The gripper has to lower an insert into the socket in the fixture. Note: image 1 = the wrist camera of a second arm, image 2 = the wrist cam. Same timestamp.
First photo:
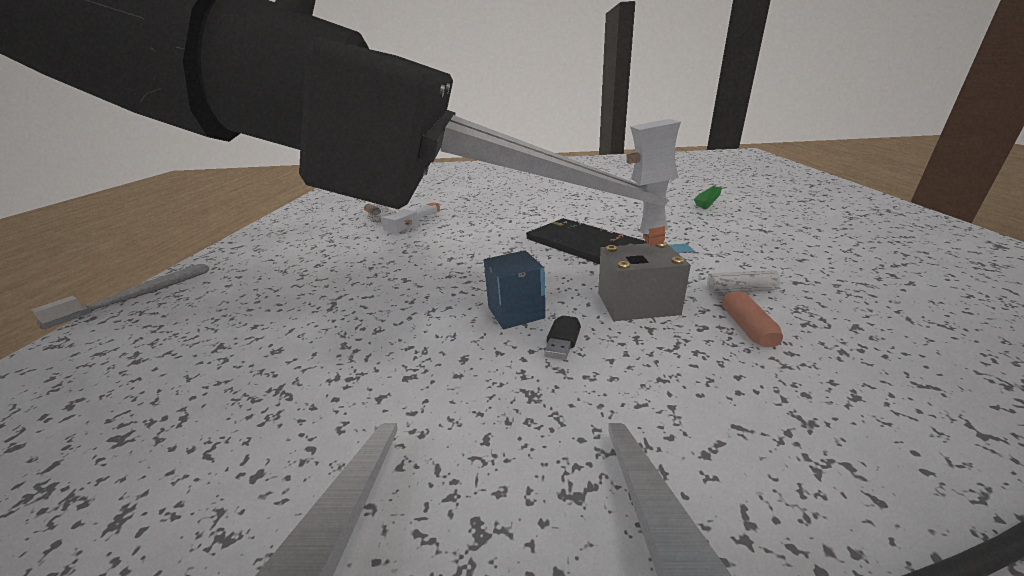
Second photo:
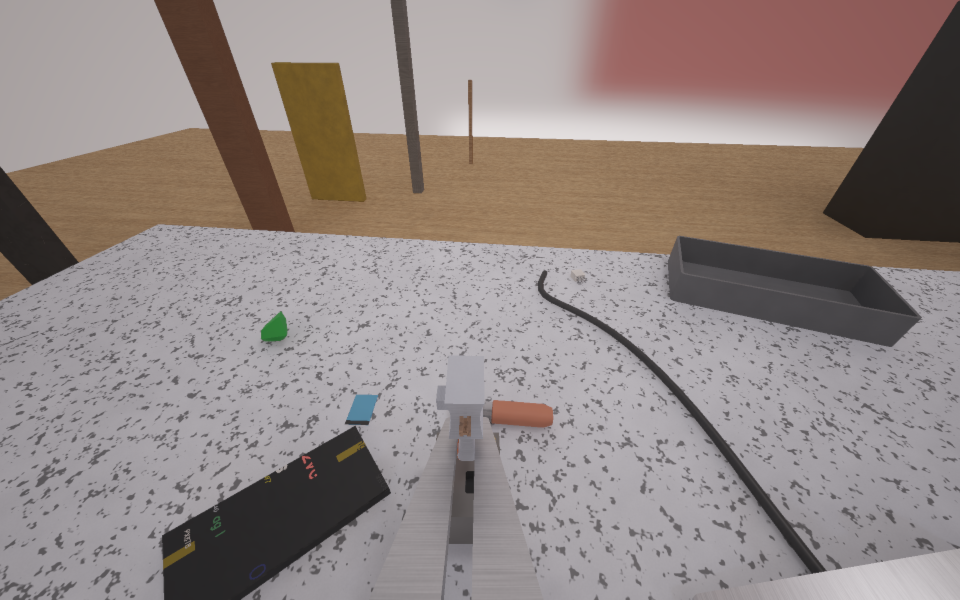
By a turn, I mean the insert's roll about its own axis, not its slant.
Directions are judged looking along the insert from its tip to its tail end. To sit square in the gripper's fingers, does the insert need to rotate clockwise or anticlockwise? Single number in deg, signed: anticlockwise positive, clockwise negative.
0
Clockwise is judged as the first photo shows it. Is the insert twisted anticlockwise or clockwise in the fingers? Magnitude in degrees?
0 degrees
